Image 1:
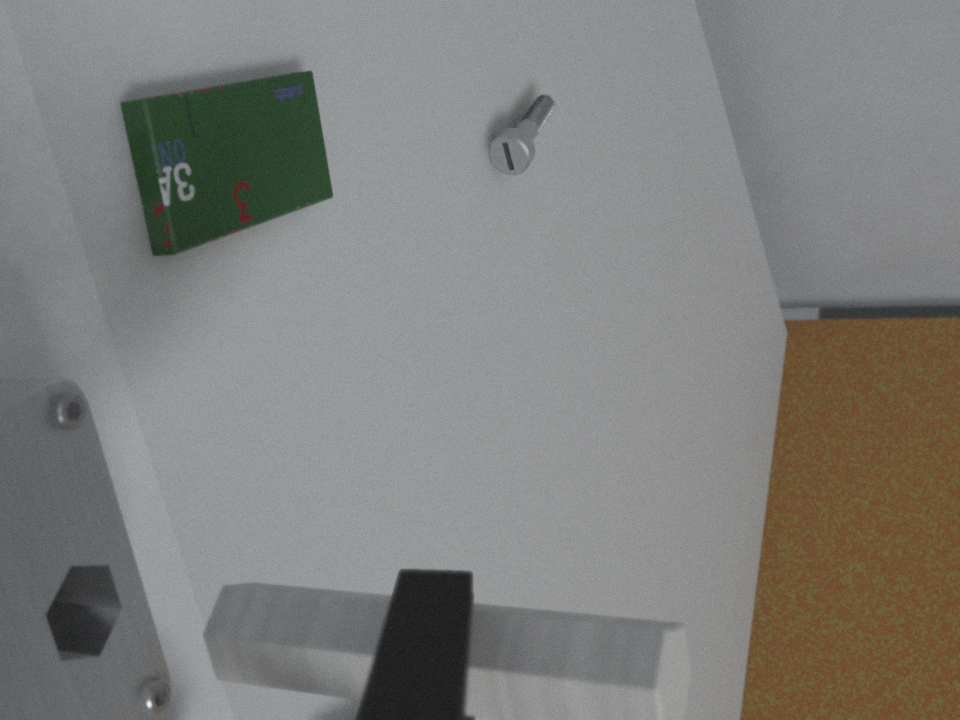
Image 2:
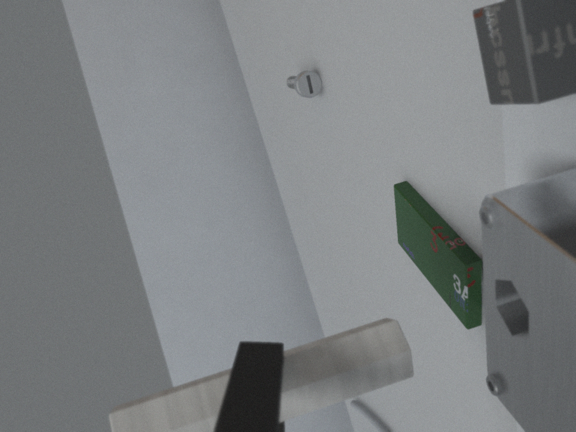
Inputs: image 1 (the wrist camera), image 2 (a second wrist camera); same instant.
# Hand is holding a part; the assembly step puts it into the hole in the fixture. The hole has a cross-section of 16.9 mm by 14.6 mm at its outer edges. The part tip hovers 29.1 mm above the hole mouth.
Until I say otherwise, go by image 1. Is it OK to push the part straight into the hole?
Yes. It's lined up and straight, so push it straight in.
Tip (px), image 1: (233, 629)
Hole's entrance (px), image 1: (85, 611)
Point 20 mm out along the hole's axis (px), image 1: (185, 624)
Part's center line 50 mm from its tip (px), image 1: (545, 666)
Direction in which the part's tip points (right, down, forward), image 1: [-0.91, 0.00, 0.42]
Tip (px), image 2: (401, 345)
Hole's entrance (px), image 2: (511, 308)
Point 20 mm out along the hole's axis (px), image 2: (436, 334)
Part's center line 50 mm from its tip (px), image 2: (195, 414)
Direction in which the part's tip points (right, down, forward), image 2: [0.95, -0.28, 0.16]
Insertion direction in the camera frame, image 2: [0.95, -0.28, 0.16]
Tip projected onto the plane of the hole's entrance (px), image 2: (511, 308)
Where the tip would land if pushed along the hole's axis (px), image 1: (85, 611)
